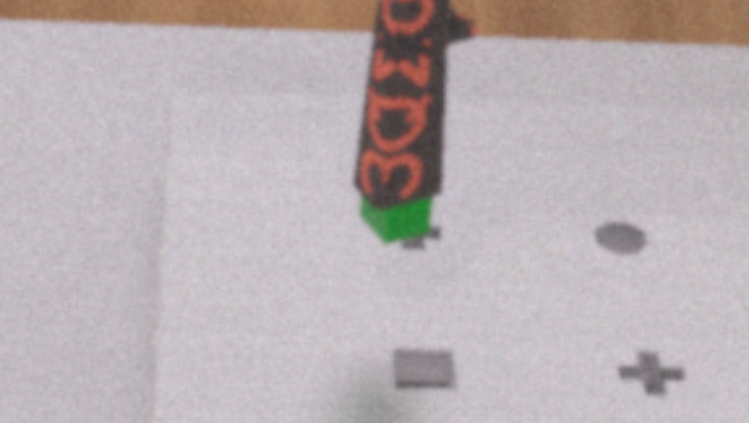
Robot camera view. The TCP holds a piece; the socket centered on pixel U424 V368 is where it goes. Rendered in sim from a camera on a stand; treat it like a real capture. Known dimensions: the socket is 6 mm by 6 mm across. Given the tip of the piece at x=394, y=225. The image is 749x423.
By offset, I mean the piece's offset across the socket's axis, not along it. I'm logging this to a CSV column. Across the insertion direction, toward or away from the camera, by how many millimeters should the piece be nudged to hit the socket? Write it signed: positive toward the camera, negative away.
9.0
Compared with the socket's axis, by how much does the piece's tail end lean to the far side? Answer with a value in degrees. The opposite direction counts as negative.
0
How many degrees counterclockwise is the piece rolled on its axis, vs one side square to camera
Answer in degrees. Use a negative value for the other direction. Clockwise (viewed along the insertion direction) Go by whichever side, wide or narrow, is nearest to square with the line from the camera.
33
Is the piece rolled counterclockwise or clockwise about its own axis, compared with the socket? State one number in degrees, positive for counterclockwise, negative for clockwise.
27
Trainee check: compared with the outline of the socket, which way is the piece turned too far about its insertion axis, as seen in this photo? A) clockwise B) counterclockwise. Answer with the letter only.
B
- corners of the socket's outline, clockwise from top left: x=393, y=348, x=452, y=349, x=456, y=388, x=396, y=387
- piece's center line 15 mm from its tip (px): x=405, y=100
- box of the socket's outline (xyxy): [393, 348, 456, 388]
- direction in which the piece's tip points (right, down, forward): [-0.07, 0.84, 0.53]
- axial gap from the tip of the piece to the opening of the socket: 10.5 mm
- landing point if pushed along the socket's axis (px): x=386, y=308
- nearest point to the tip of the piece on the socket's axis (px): x=433, y=284
